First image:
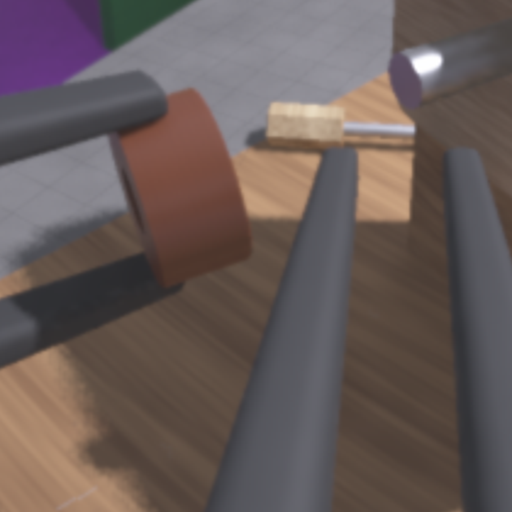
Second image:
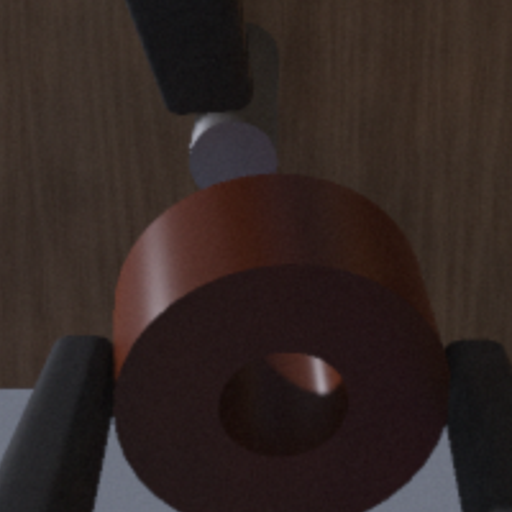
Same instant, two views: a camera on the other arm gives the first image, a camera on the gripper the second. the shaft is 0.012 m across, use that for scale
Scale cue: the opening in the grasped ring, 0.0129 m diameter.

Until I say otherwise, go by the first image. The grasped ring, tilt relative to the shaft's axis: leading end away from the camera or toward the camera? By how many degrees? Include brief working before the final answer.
If it were straight, the grasped ring would be seen about 71° from end-on
It's seen about 80° from end-on
Its rear end leans 80 - 71 = 9° away from the camera, so its leading end points toward the camera
Final answer: Toward, 9 deg
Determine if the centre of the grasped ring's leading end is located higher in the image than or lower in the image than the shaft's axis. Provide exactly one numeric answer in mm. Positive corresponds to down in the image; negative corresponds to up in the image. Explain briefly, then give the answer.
Leading end at (218, 173), shaft at (404, 81)
Gap along the axis ≈ 43.7 mm
Pushed straight on, it lands at (411, 109)
Its miss has a component of 29.1 px down in the image
Scale that way ≈ 4.88 px/mm
Offset = 29.1 / 4.88 = 6.0 mm
Final answer: 6.0
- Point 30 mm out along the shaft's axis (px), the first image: (275, 122)
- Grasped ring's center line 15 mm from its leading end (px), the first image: (141, 198)
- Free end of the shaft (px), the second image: (233, 162)
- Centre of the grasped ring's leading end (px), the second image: (269, 304)
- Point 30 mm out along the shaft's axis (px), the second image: (224, 267)
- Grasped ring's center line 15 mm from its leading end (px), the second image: (282, 395)
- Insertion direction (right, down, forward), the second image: [0.02, -0.31, 0.95]
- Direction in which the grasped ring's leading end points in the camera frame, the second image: [-0.08, -0.42, 0.90]
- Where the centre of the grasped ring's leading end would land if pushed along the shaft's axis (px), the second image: (272, 143)
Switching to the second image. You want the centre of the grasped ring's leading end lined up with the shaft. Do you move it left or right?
Left
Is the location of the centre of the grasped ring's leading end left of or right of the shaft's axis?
Right
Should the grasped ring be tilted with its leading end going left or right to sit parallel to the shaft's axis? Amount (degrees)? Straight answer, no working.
Right, 6 deg
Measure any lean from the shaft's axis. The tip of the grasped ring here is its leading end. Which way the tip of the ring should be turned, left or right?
It should be turned to the right.
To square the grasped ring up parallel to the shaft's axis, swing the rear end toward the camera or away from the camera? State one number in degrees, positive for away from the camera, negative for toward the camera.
-7
